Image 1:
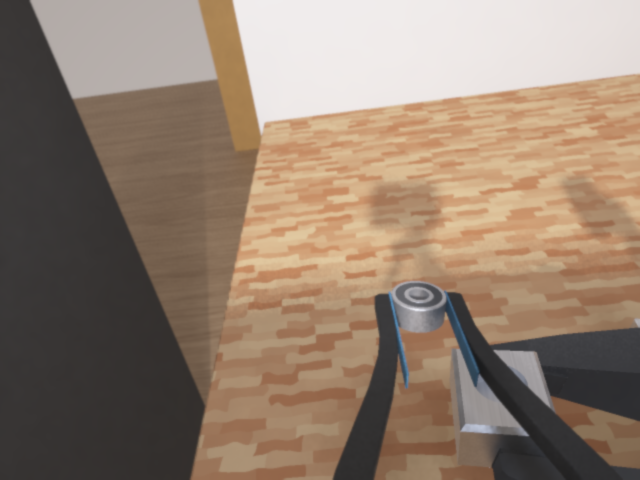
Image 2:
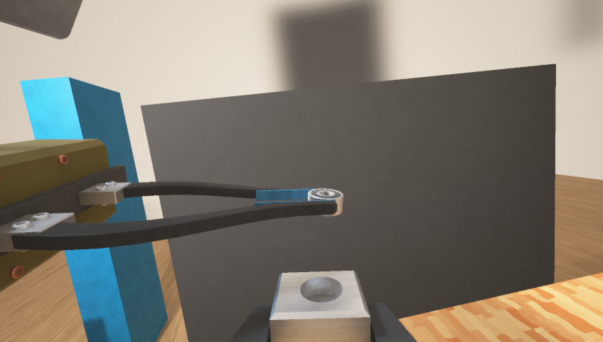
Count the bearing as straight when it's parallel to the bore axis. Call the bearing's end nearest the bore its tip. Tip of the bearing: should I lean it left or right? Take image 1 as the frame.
Right.
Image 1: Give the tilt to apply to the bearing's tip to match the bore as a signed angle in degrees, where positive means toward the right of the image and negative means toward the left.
+3°
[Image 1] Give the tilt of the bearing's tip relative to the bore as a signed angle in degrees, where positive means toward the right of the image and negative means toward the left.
-3°
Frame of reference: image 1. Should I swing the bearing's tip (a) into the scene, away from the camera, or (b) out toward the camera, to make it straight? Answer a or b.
a
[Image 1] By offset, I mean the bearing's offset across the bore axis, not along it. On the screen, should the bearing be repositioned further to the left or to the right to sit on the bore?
It should be repositioned further to the right.
